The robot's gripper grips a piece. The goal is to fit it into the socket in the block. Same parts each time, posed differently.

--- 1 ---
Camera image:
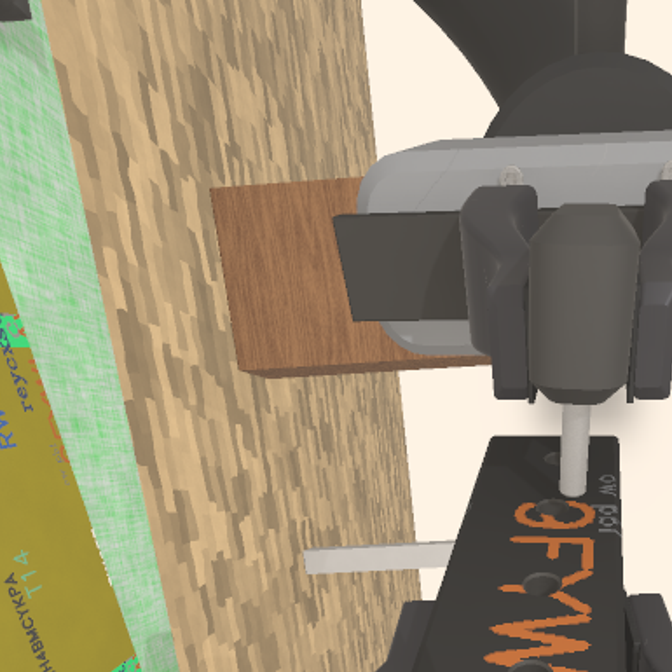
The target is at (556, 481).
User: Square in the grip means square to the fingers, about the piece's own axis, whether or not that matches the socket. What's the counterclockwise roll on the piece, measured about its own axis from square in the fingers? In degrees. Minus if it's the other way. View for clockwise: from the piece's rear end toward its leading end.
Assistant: 0
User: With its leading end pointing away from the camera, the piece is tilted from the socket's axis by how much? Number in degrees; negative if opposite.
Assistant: -4
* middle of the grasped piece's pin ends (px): (574, 471)

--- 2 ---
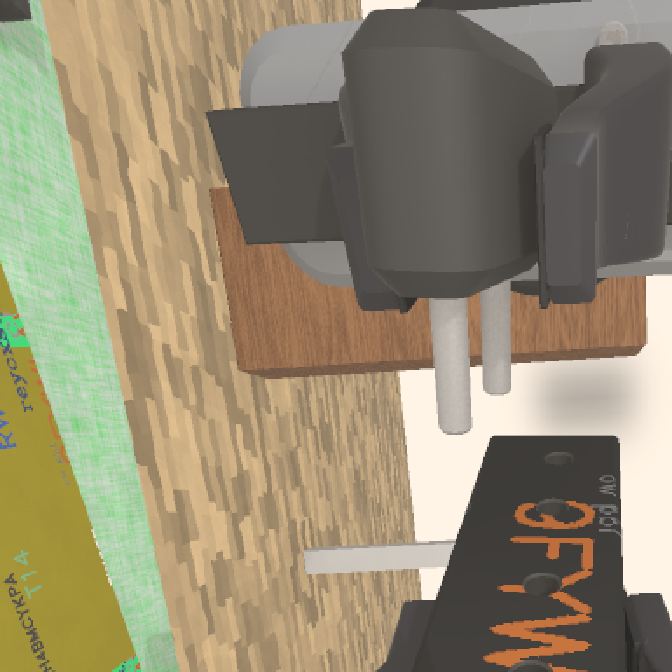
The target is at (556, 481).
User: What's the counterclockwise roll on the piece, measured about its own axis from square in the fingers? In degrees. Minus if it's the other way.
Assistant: -9
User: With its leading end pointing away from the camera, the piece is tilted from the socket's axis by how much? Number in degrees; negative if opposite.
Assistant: -4
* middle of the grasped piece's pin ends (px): (478, 410)

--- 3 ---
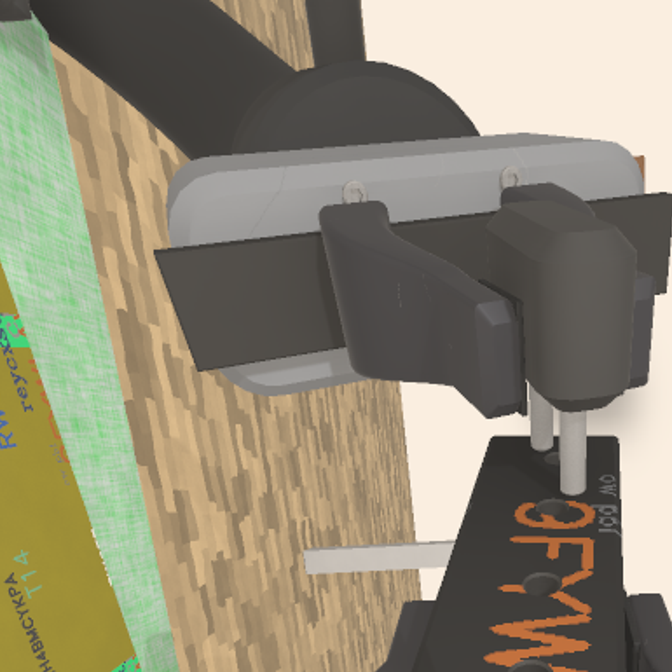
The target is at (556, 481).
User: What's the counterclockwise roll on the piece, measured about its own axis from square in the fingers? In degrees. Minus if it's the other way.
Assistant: -9
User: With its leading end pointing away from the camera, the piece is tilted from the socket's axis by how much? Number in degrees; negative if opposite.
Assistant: 0
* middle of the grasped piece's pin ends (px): (556, 467)

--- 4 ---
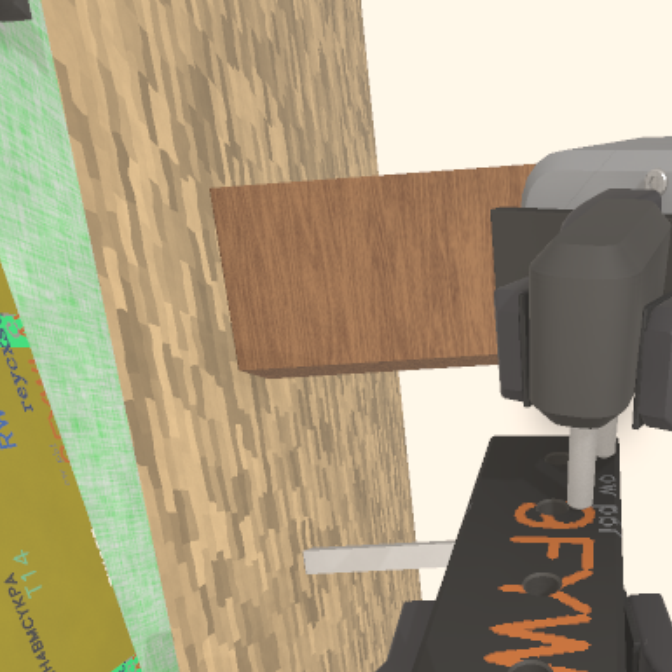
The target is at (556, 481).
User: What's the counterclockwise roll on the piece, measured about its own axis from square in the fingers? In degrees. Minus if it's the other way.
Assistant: 15
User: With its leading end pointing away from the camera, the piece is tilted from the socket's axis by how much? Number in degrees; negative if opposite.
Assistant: 2
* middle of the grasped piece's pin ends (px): (592, 477)
